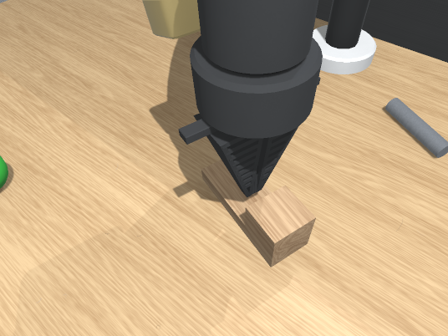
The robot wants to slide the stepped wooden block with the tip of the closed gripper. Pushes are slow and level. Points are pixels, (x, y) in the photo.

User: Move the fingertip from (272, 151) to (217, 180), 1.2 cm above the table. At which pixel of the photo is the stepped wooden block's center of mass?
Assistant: (261, 210)

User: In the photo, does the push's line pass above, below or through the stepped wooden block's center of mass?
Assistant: Above it

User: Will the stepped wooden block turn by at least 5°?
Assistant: Yes.
